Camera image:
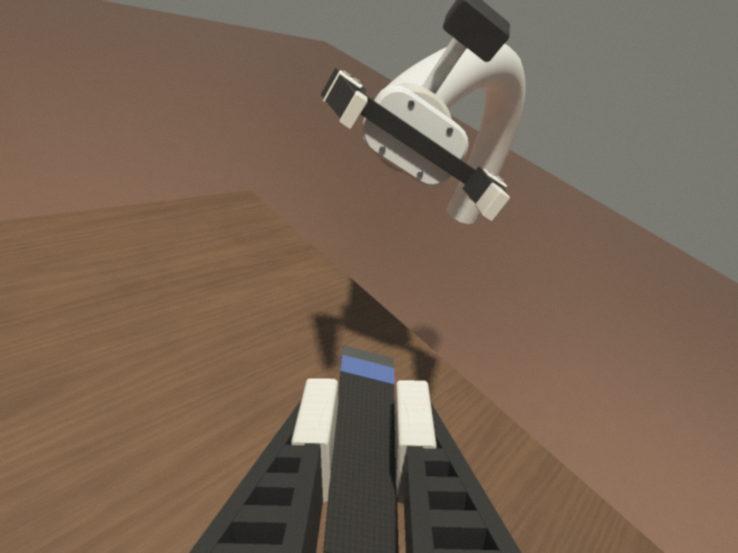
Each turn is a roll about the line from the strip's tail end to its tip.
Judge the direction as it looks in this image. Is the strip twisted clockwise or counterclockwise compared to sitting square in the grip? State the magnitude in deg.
19 deg clockwise

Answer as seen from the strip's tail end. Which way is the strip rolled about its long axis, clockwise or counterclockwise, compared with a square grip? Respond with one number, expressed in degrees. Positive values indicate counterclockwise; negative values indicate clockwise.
-19

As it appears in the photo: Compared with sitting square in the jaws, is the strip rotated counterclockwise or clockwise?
clockwise
